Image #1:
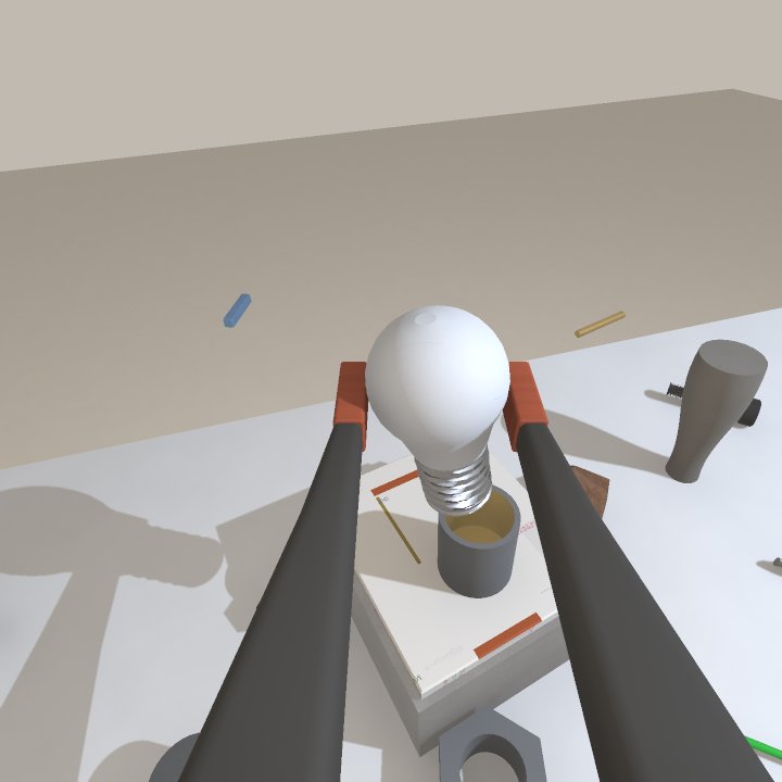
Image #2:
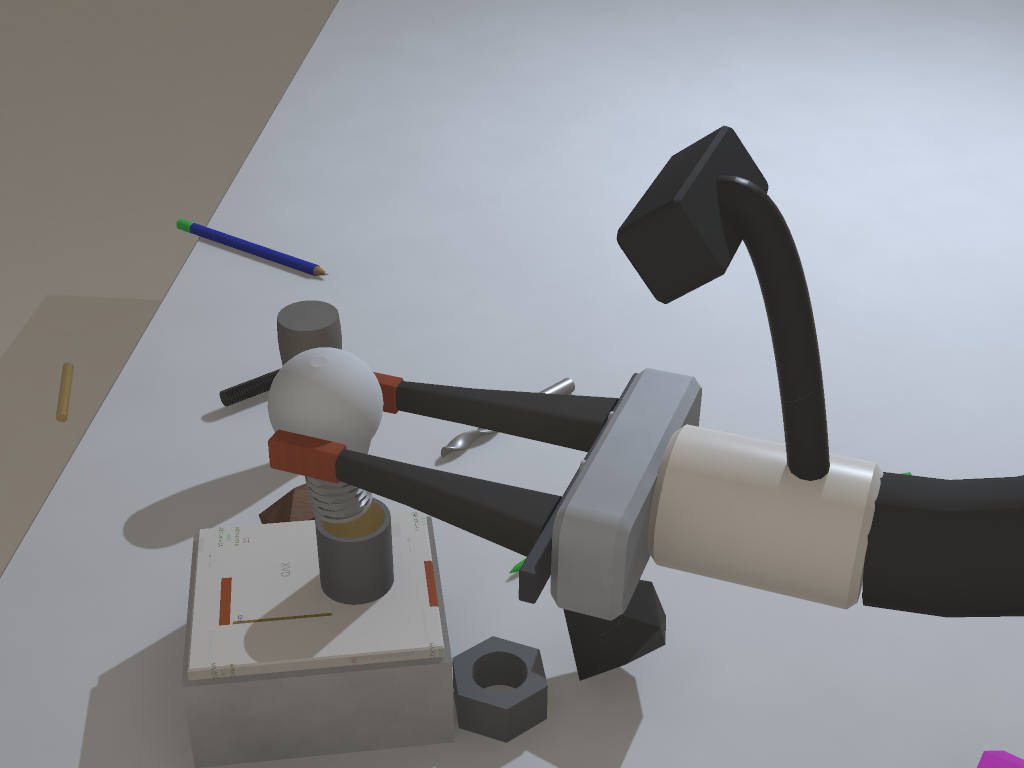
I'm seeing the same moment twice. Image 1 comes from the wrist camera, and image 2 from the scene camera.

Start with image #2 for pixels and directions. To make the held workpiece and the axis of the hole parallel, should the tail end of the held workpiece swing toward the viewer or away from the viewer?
Away

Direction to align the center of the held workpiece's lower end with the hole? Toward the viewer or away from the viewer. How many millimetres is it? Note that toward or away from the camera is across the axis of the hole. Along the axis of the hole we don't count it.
Away, 7.6 mm

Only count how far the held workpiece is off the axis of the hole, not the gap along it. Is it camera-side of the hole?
Yes.

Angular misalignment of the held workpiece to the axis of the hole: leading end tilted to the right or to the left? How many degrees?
Right, 3°

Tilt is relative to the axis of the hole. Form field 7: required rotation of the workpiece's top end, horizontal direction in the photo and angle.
Right, 3°

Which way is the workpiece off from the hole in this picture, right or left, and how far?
Left, 4.1 mm
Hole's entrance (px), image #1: (479,513)
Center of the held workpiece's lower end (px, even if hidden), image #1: (457,489)
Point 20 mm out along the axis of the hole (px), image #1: (482,479)
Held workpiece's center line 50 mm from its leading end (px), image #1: (438,387)
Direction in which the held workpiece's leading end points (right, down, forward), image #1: [0.19, 0.75, 0.63]
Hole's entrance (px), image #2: (352,518)
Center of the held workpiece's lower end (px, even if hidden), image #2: (341,501)
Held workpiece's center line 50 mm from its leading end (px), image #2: (327,412)
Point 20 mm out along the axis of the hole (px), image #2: (350,479)
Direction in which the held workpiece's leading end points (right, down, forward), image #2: [0.03, 0.74, 0.67]
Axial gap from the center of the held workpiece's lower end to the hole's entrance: 14.8 mm
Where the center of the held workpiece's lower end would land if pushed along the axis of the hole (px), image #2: (343,530)
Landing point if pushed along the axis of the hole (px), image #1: (456,514)

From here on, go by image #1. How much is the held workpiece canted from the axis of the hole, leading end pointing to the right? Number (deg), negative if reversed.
9

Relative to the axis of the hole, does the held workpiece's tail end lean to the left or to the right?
Left

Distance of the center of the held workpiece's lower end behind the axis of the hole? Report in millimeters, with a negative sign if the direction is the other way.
-1.4

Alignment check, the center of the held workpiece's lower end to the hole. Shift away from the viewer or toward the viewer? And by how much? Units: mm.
Away, 1.4 mm

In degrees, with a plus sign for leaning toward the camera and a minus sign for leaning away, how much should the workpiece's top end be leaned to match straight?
-2°

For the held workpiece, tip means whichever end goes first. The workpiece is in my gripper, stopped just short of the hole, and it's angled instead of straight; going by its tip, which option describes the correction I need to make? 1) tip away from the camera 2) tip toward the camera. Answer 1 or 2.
2
